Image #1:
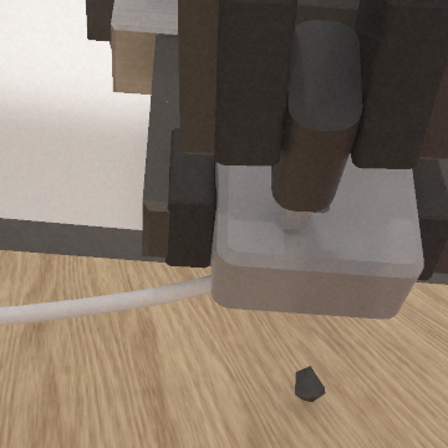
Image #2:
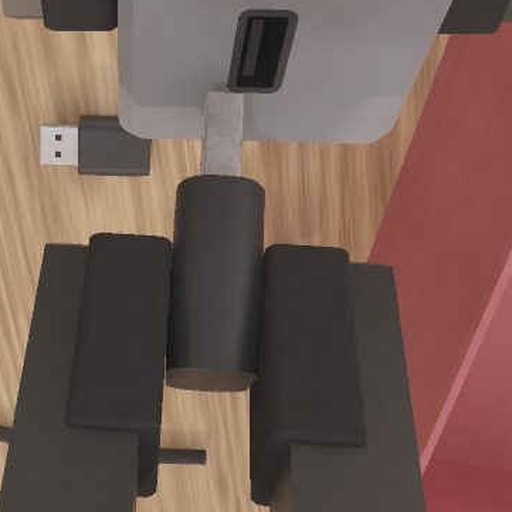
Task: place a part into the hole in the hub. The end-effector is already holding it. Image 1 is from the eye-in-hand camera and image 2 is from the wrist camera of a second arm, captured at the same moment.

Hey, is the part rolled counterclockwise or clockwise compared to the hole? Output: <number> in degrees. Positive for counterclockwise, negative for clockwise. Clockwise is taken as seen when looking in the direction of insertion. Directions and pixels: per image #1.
+1
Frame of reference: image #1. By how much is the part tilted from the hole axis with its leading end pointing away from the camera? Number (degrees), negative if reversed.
+12
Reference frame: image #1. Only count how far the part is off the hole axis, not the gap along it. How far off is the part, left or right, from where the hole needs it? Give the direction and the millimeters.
2 mm left
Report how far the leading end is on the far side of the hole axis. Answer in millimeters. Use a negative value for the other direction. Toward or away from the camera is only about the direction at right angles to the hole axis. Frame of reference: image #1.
-8
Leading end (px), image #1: [293, 199]
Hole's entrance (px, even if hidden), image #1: [310, 182]
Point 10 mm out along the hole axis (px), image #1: [321, 144]
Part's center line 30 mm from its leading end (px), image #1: [319, 94]
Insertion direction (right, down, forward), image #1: [-0.08, 0.46, 0.88]
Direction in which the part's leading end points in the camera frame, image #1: [-0.02, 0.27, 0.96]
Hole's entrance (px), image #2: [260, 53]
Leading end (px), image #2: [222, 113]
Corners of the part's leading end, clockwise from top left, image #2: [207, 89], [244, 91], [235, 134], [201, 132]
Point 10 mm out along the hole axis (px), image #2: [265, 119]
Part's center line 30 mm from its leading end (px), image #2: [210, 344]
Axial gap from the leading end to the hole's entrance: 3 mm
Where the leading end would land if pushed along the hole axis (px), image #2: [221, 93]
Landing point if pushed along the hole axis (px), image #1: [290, 211]
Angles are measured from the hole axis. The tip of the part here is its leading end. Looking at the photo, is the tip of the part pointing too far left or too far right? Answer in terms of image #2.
It's pointing too far right.
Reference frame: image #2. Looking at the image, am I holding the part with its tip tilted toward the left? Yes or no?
No
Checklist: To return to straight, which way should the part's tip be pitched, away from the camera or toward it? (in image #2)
The tip should be pitched 11° away from the camera.
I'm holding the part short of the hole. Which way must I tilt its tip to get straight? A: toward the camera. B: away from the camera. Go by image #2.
B
